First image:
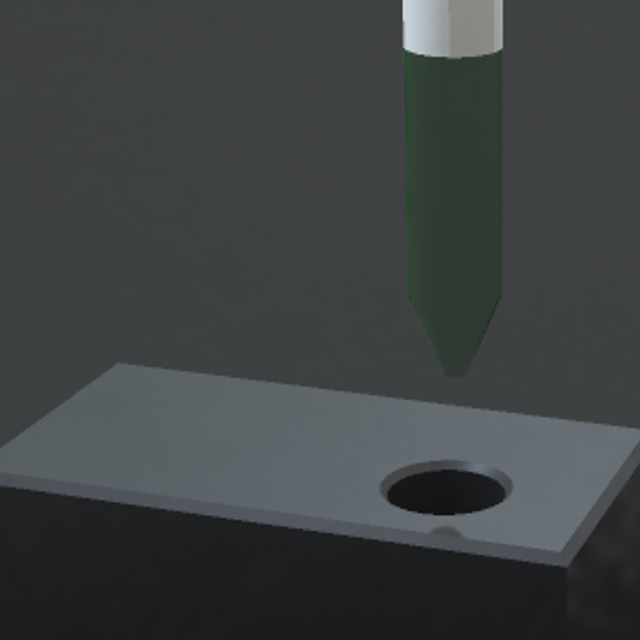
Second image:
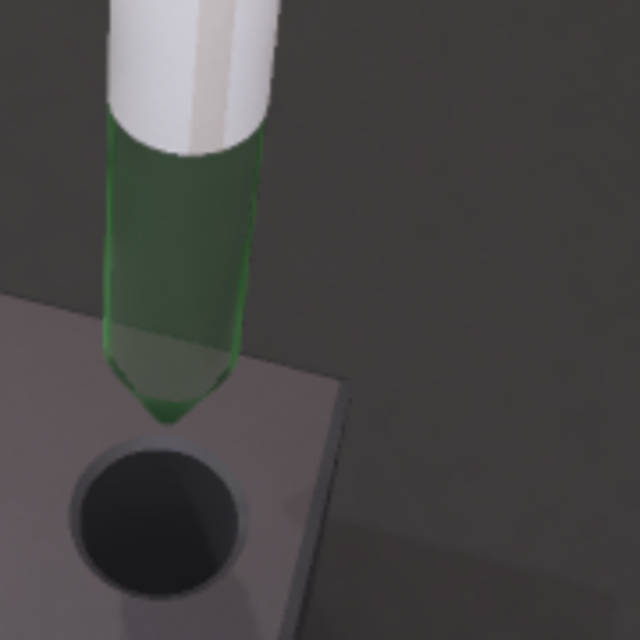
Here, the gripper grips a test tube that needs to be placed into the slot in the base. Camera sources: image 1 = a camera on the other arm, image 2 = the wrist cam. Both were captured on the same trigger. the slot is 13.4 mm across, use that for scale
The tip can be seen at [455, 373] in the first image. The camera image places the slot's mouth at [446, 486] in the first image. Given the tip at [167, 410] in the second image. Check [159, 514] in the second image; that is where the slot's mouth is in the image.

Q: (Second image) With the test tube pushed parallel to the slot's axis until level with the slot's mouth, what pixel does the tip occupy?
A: [160, 502]
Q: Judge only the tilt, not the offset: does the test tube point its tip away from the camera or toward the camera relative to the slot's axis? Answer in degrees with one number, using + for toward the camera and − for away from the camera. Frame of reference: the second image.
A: 0.1
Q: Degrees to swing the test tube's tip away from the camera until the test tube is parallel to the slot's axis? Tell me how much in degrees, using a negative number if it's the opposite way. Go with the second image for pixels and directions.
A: 0.1
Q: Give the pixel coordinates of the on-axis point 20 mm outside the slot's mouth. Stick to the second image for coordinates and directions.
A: [169, 379]
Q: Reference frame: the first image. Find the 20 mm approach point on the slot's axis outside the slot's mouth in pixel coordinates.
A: [444, 320]
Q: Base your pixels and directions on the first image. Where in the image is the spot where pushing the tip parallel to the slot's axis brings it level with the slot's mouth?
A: [456, 487]
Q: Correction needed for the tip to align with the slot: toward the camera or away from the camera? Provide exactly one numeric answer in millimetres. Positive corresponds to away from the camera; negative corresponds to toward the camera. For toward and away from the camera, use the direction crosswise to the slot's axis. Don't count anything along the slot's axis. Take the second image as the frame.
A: -1.1
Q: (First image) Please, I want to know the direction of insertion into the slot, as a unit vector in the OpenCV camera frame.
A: [-0.02, 0.93, 0.36]
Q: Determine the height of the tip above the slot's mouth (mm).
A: 13.9
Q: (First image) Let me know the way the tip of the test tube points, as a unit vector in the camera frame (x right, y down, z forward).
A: [-0.02, 0.94, 0.35]
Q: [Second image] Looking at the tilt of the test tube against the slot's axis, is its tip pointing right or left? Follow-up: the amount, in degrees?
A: 0.2° right
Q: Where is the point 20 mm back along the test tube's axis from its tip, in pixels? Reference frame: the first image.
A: [454, 200]
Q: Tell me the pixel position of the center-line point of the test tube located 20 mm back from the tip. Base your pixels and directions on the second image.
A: [177, 254]
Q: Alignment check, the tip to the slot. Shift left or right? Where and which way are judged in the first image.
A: left
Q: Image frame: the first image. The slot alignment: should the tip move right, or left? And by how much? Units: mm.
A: 1.1 mm left
